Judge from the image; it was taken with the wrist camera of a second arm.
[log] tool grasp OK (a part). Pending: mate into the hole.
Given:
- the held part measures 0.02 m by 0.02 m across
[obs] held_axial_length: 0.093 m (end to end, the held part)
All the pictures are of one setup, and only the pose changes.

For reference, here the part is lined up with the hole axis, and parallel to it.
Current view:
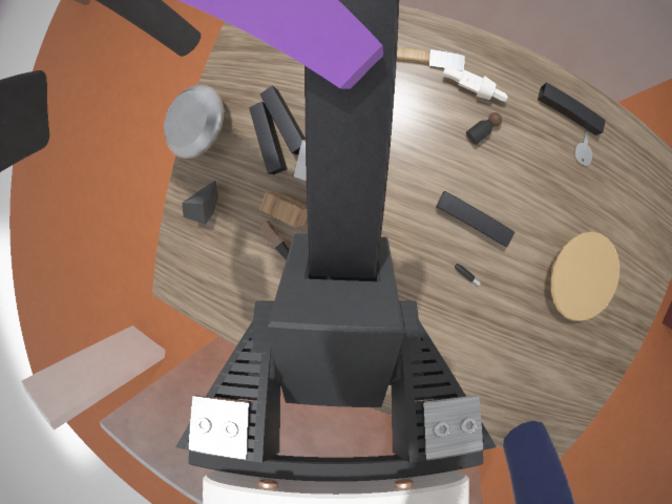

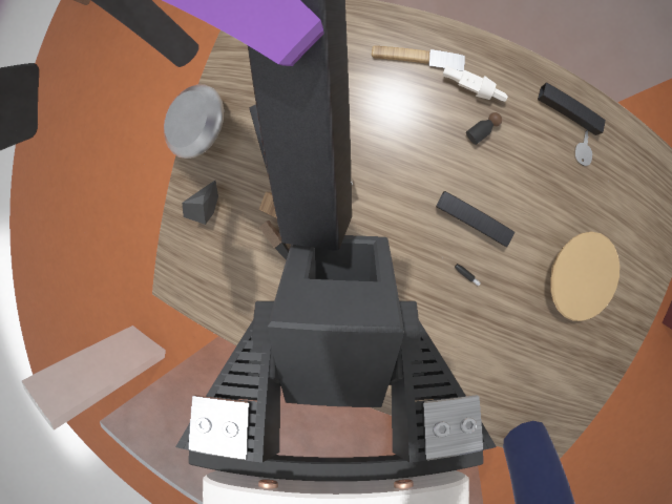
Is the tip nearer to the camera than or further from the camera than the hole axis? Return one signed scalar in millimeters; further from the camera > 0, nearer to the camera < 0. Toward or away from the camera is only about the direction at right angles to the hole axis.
11.1
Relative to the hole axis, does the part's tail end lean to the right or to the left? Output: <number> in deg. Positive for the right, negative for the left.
-4
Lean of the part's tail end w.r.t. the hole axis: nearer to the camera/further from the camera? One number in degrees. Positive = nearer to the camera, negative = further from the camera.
8
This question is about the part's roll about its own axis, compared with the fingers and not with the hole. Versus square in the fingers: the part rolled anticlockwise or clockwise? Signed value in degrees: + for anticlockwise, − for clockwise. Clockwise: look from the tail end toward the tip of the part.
-14
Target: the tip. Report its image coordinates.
[318, 227]
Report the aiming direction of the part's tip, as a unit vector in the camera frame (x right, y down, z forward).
[0.05, 0.74, 0.67]
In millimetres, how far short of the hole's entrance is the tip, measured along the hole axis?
4.5 mm

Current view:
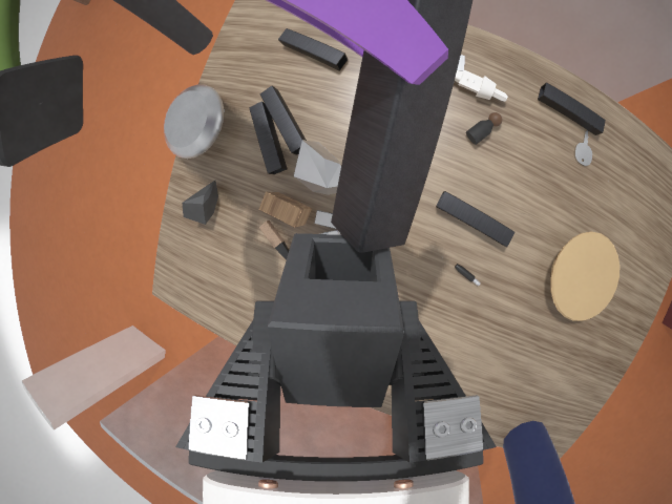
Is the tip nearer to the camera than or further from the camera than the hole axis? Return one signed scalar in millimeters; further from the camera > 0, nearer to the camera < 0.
11.7
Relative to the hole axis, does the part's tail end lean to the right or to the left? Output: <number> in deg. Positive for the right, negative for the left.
9
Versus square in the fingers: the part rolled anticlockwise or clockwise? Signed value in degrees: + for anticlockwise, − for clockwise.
32
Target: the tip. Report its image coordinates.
[367, 232]
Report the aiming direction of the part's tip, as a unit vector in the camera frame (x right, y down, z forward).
[-0.17, 0.81, 0.56]
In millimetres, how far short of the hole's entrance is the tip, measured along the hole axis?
3.1 mm

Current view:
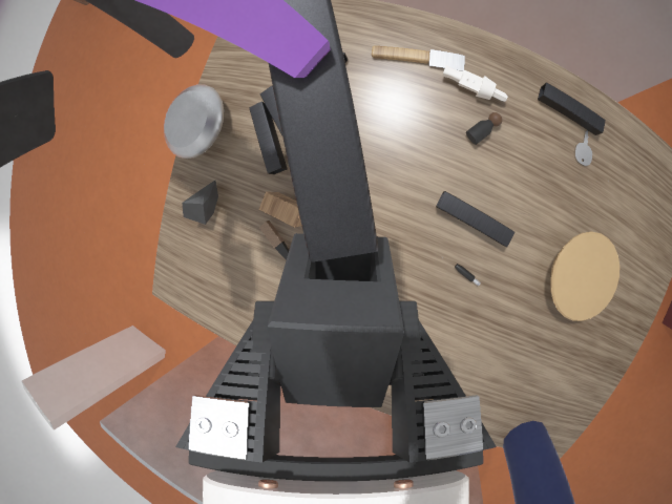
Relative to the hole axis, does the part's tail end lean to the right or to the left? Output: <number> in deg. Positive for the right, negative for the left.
-12
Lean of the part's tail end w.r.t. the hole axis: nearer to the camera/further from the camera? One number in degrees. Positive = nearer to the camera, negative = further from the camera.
-15
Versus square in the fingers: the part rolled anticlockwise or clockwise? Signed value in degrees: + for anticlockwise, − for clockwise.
2
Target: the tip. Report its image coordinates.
[344, 245]
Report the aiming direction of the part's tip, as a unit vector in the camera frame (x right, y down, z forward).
[0.19, 0.93, 0.32]
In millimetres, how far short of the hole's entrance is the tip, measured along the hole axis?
4.6 mm

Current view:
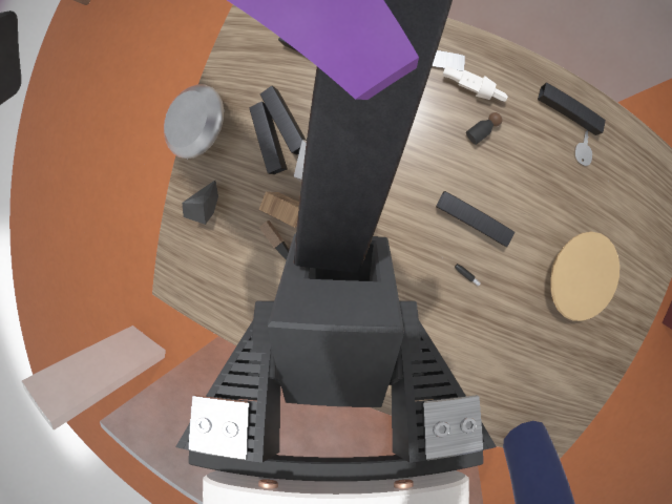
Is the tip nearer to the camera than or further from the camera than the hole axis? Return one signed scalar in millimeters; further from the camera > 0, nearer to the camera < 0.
0.7
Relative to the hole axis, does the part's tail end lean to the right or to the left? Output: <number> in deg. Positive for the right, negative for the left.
9
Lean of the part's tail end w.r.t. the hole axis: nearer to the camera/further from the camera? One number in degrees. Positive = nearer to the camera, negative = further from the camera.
15
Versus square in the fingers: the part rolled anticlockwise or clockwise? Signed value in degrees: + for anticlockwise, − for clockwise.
3
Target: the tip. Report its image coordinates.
[328, 244]
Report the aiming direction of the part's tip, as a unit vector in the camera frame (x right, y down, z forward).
[-0.16, 0.64, 0.75]
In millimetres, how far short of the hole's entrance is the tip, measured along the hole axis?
4.7 mm

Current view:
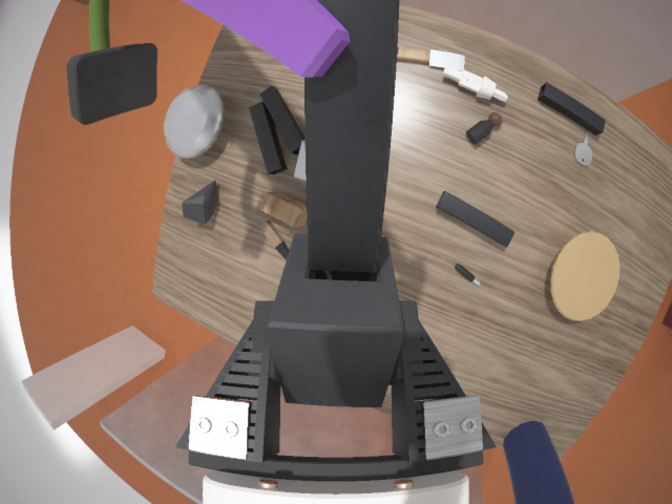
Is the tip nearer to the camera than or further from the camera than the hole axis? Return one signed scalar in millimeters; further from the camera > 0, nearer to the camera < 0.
-0.3
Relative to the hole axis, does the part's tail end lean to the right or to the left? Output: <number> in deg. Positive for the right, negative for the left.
0
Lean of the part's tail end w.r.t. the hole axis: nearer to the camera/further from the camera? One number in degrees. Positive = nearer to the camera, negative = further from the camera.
0
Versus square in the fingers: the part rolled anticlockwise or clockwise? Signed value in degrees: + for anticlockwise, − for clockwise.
28
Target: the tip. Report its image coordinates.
[343, 251]
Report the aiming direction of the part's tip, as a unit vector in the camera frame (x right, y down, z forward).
[-0.02, 0.82, 0.57]
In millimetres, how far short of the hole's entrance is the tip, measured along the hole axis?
2.6 mm
